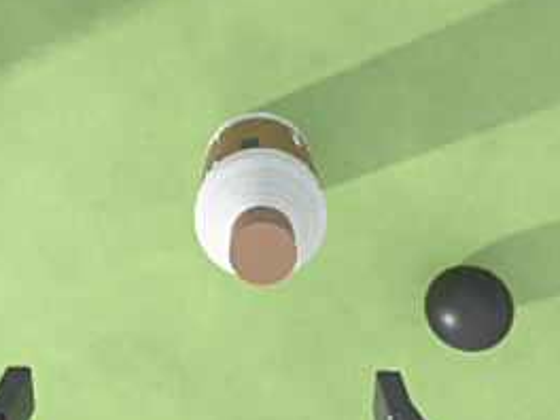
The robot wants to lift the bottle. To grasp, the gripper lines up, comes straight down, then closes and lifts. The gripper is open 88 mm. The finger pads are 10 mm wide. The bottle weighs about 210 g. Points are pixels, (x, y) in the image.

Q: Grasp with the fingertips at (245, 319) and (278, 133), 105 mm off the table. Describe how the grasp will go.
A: It's held firmly, and lifts cleanly.
